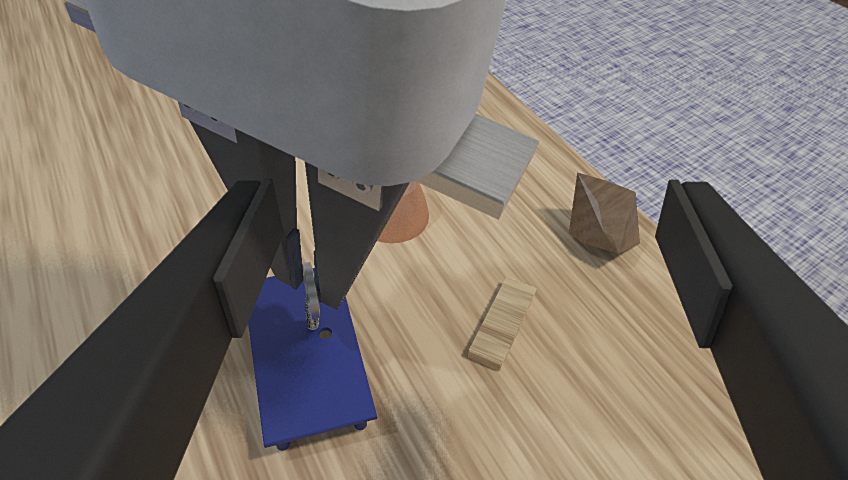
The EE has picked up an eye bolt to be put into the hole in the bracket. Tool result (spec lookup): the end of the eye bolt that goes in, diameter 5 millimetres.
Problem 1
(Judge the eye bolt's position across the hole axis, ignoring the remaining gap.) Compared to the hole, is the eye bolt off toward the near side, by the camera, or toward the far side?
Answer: Toward the far side, 4.4 mm.

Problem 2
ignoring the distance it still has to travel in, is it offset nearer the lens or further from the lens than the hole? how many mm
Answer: further from the lens, 4.4 mm

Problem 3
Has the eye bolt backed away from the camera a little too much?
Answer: Yes

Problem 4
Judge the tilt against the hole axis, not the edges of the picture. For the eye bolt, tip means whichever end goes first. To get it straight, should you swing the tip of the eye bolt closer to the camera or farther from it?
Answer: closer

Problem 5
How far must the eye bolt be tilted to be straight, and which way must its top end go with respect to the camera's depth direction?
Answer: 8 degrees, top end away from the camera

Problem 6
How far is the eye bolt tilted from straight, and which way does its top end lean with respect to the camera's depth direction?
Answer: 8 degrees, top end toward the camera

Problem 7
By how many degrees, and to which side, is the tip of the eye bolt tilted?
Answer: 3° to the left

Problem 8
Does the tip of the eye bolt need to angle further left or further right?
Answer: Further right

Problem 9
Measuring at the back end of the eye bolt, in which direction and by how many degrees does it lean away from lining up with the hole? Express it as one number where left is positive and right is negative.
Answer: -3°

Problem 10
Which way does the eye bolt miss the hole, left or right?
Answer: left

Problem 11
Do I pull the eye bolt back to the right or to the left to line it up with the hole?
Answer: right

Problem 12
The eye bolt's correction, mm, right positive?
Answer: 4.2 mm
